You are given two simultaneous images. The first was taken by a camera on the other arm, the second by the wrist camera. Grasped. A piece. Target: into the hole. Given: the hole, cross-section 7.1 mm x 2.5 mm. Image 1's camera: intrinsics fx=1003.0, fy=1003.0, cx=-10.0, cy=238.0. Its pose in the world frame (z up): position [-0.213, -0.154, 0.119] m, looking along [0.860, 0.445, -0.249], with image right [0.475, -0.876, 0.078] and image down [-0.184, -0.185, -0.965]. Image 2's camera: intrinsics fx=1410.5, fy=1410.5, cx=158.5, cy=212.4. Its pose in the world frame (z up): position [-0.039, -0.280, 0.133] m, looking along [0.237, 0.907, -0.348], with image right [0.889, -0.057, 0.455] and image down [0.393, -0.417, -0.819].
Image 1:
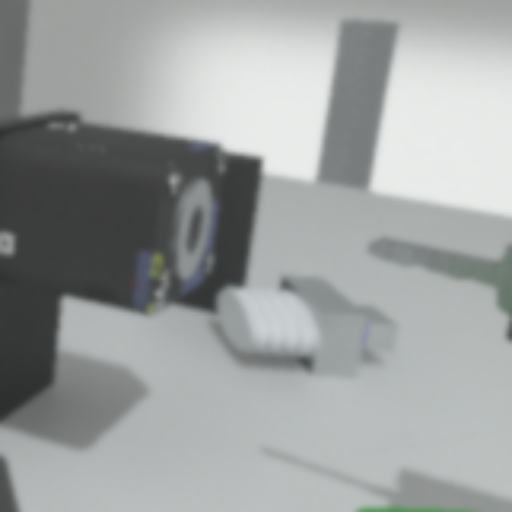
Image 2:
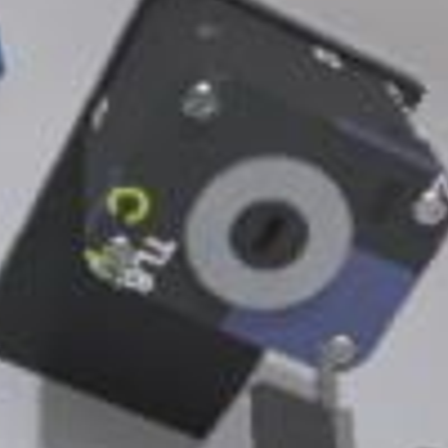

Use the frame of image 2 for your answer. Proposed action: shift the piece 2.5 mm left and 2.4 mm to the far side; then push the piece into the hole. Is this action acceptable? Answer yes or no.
No. Swing the piece's back end 6° right and 6° to the far side, pivoting on its tip. Roll it 26° clockwise, as seen from its back end. Then make that move, and slide it straight in.
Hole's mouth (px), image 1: (194, 229)
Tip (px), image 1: (369, 247)
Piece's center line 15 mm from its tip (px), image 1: (436, 262)
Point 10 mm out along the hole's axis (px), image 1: (234, 237)
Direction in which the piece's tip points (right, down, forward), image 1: [-0.79, -0.21, 0.57]
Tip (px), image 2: (323, 354)
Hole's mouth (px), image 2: (268, 235)
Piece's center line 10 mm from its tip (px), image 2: (326, 392)
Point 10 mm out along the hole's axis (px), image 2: (277, 264)
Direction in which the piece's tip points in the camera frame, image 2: [0.08, -0.35, 0.93]
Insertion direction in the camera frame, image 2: [-0.05, -0.42, 0.91]
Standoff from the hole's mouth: 41.2 mm
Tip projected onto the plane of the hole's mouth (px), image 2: (280, 217)
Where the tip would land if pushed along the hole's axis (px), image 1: (196, 216)
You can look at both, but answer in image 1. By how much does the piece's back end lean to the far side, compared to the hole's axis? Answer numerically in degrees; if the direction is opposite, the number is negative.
-9
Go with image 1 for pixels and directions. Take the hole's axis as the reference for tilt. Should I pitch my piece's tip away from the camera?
No.
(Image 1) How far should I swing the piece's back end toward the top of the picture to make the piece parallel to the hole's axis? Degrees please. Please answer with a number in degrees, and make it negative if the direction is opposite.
2
